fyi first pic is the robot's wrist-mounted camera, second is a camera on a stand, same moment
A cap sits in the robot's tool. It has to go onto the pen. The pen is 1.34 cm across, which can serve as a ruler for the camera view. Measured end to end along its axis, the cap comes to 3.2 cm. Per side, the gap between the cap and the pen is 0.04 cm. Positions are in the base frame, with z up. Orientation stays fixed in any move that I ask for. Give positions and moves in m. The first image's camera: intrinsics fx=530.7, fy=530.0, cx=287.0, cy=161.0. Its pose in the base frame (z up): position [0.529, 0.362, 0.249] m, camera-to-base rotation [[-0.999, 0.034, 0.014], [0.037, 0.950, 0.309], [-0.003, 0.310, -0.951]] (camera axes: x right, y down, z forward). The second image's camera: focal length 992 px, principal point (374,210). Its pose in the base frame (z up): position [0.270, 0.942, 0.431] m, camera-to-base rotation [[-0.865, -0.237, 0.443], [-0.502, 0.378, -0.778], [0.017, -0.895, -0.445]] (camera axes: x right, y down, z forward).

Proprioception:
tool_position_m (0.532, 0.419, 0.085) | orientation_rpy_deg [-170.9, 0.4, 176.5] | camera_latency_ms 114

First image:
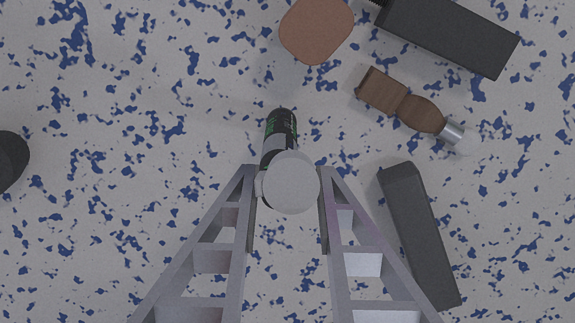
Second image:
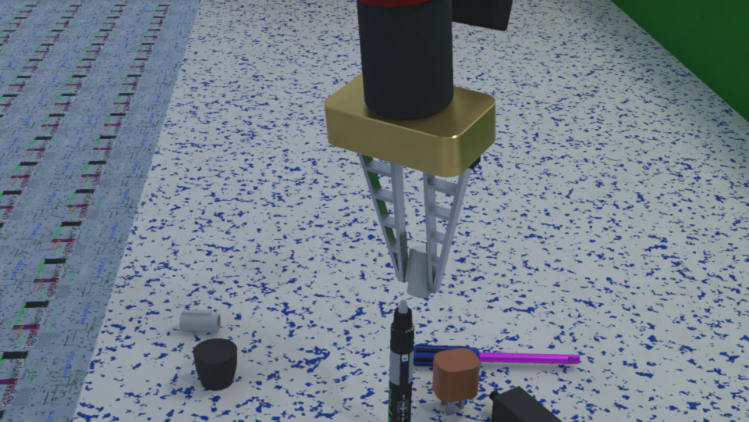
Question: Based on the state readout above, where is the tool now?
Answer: (0.532, 0.419, 0.085)
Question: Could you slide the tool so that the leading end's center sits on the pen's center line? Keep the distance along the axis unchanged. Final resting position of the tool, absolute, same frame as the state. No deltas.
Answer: (0.537, 0.430, 0.085)
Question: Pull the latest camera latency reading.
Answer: 114 ms
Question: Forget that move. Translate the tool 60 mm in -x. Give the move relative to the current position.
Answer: (-0.060, 0.000, 0.000)
